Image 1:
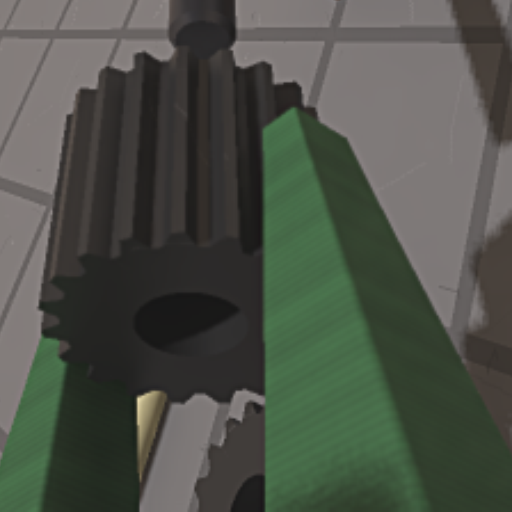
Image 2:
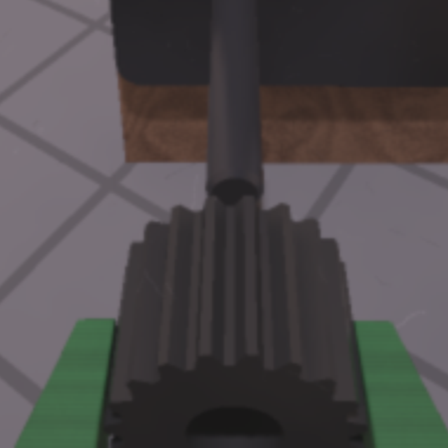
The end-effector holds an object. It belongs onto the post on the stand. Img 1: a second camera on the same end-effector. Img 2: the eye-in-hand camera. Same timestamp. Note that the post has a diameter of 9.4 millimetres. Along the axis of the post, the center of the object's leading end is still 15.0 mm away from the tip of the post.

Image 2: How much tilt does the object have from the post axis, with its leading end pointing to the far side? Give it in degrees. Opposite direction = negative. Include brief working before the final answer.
Leading end at [235, 272]
20 mm back along its center line: [234, 425]
If it were straight, that would be at [235, 426]
The difference has a component of 0.5 px to the near side
At about 4.88 px/mm, that's 0.5 / 4.88 = 0.1 mm
Its rear end leans asin(0.1 / 20) = 0° that way
So: 0
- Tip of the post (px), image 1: [202, 40]
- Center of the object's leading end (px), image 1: [192, 135]
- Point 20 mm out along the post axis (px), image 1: [204, 180]
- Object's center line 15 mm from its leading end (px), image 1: [191, 263]
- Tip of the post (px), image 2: [234, 194]
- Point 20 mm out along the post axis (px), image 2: [235, 314]
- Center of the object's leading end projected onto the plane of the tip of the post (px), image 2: [234, 186]
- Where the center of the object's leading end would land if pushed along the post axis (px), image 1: [192, 34]
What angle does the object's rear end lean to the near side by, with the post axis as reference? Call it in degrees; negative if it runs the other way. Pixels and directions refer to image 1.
0
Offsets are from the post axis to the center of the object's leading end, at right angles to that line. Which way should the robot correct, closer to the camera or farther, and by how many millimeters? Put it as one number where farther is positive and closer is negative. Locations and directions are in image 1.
+1.1 mm
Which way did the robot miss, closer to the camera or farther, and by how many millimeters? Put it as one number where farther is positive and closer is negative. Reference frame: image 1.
-1.1 mm
